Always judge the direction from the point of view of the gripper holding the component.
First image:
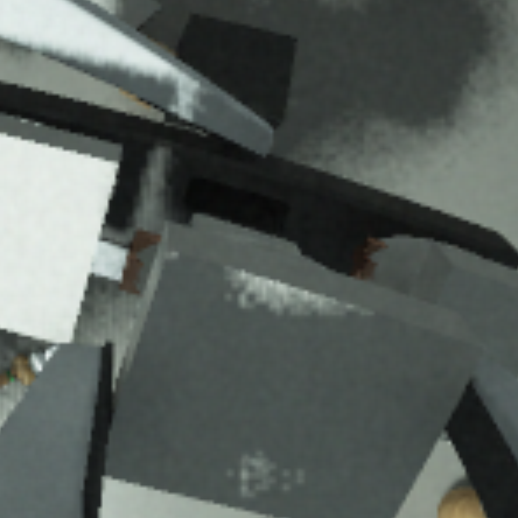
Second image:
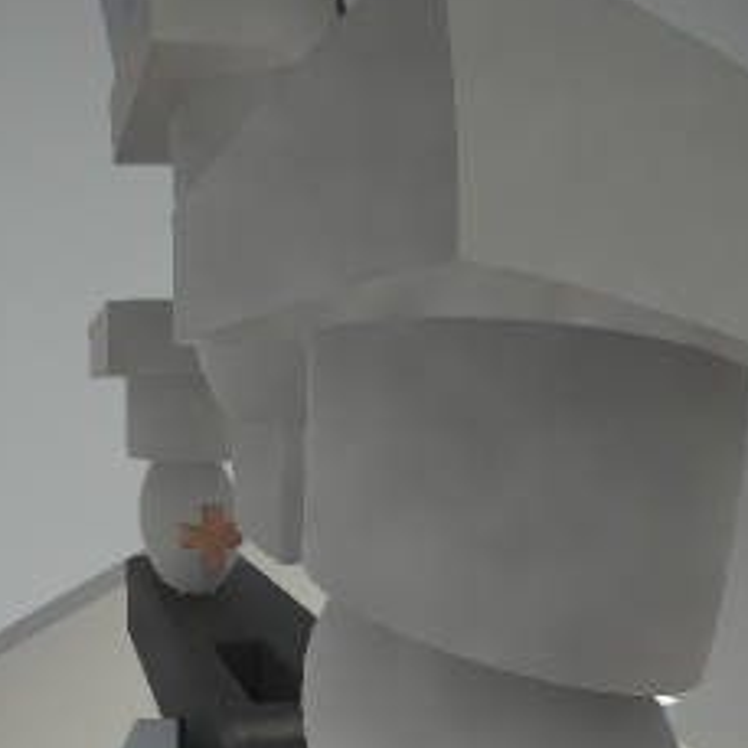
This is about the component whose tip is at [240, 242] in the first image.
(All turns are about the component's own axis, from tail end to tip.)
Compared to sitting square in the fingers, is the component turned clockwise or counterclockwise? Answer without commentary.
Clockwise
